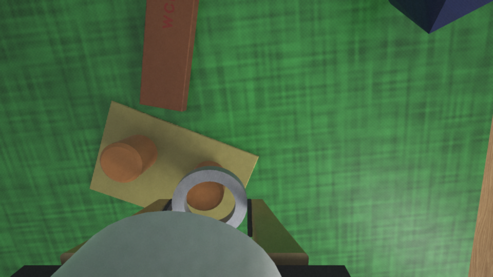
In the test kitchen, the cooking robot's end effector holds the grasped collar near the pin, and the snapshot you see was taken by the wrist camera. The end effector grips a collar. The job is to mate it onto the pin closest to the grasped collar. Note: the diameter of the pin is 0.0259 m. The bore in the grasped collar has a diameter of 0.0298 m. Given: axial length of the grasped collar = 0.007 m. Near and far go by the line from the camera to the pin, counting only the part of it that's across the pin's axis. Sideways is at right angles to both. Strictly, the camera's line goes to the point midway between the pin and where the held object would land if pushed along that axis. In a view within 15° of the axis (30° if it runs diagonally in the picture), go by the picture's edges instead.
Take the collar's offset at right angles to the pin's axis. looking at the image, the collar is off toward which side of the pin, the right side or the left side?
the right side

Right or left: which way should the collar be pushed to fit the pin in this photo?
It should be pushed to the left.

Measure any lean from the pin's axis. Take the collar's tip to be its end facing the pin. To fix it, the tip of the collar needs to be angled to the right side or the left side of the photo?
It needs to be angled to the right side.

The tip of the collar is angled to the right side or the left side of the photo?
It is angled to the left side.

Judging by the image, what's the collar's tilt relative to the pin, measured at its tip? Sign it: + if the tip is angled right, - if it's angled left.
-3°
